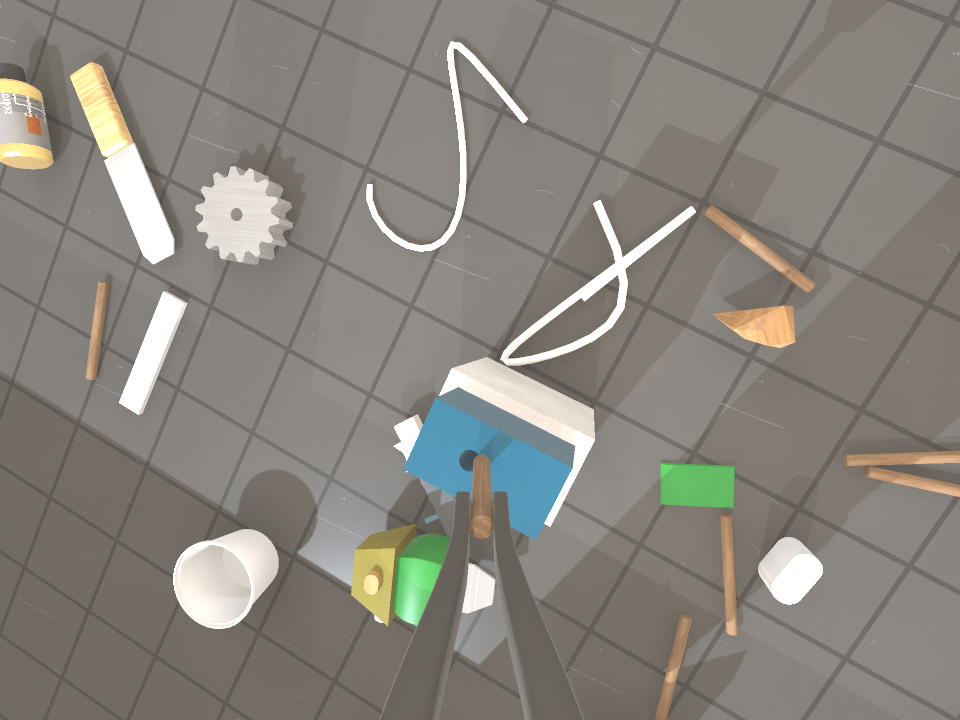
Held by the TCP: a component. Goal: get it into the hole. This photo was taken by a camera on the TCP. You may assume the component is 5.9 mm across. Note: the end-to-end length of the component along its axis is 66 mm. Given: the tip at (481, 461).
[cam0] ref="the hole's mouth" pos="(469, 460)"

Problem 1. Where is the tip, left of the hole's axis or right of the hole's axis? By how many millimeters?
right, 4.5 mm

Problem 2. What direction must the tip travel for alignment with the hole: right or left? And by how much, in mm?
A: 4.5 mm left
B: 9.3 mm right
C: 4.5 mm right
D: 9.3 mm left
A

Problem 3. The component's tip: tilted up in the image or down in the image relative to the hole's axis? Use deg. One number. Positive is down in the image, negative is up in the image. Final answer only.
1

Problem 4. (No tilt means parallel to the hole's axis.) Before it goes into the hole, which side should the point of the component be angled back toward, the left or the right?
It should be angled back toward the right.

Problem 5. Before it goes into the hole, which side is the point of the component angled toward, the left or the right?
It's angled toward the left.

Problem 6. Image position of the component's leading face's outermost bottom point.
(481, 467)

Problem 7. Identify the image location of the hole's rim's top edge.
(469, 449)

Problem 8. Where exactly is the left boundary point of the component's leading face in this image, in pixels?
(475, 461)

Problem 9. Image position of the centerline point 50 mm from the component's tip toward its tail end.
(481, 506)

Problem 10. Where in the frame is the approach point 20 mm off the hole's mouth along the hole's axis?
(456, 475)

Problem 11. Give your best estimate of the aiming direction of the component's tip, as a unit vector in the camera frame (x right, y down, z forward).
[0.00, -0.07, 1.00]

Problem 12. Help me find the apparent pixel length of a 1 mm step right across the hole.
2.7

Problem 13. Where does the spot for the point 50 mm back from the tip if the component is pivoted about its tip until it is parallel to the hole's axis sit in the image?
(445, 507)

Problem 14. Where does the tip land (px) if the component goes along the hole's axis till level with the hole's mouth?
(482, 461)
